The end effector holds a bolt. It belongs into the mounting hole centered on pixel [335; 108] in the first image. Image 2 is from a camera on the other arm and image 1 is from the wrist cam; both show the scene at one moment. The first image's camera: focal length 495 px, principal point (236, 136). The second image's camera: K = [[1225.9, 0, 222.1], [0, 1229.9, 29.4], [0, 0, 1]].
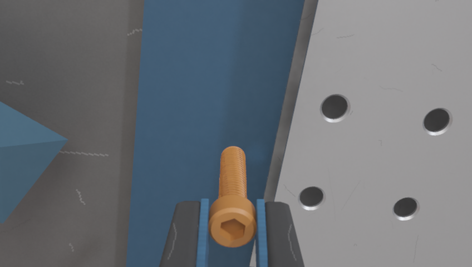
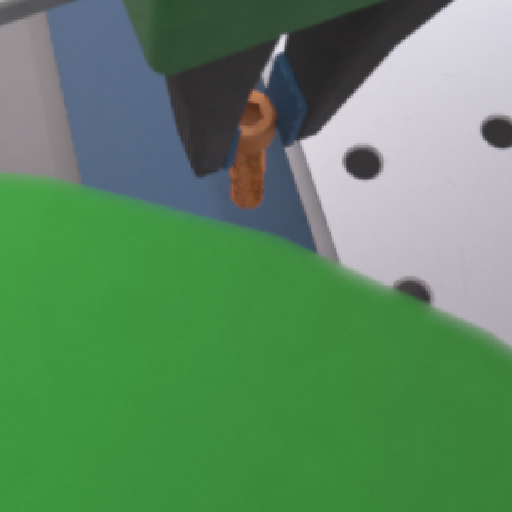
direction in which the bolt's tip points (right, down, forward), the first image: [0.00, -0.44, 0.90]
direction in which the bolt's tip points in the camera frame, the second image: [0.02, 0.56, 0.83]
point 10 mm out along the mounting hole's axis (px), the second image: (367, 143)
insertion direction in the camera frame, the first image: [-0.03, -0.44, 0.90]
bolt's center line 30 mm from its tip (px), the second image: (247, 133)
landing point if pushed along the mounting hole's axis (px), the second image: (244, 234)
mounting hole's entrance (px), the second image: (363, 161)
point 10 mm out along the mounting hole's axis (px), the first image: (341, 119)

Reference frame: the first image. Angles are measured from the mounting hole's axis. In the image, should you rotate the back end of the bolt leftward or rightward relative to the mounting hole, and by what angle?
Rightward, 1.7°

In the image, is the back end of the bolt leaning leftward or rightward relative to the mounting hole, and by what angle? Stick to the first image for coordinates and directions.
Leftward, 1.7°
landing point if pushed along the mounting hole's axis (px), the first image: (231, 127)
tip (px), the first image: (233, 156)
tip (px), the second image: (247, 194)
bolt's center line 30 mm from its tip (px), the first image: (232, 209)
